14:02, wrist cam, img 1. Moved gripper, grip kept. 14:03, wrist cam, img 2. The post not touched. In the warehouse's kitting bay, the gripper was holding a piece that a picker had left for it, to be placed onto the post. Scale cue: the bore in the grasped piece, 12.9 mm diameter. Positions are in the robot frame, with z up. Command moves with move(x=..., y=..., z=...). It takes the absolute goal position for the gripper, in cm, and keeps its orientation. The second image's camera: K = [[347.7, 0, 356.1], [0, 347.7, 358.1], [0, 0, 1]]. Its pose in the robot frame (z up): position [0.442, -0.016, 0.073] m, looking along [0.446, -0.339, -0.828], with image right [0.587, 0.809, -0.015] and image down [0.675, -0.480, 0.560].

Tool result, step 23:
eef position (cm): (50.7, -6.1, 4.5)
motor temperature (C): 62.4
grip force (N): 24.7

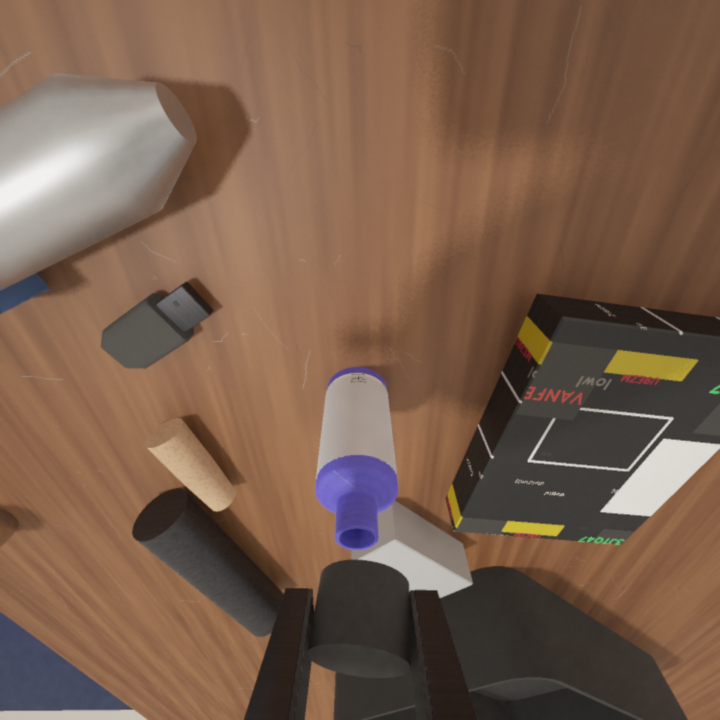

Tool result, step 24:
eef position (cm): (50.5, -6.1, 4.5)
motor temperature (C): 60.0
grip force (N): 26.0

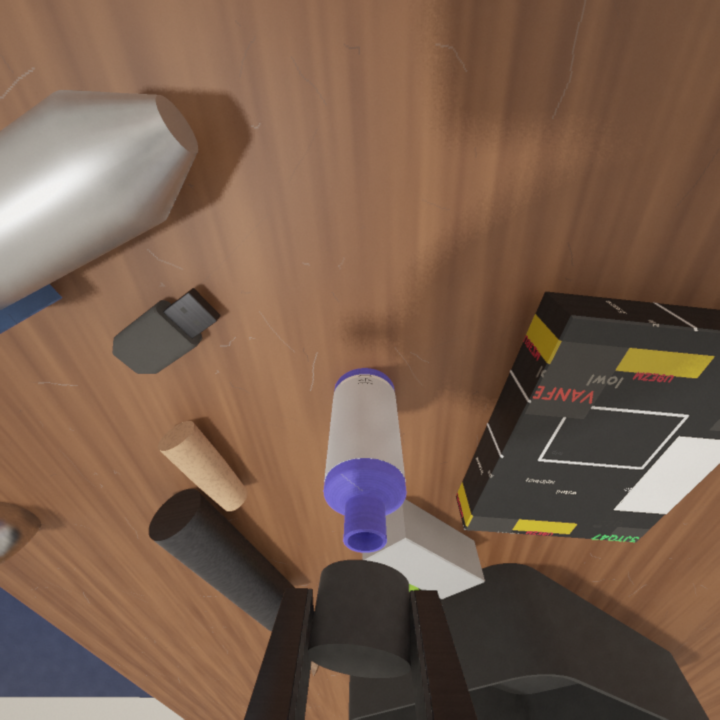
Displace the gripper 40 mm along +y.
move(x=50.5, y=-2.1, z=4.5)

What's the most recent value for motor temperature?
60.0 C

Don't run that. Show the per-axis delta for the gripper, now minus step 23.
(-0.2, 0.0, 0.0)
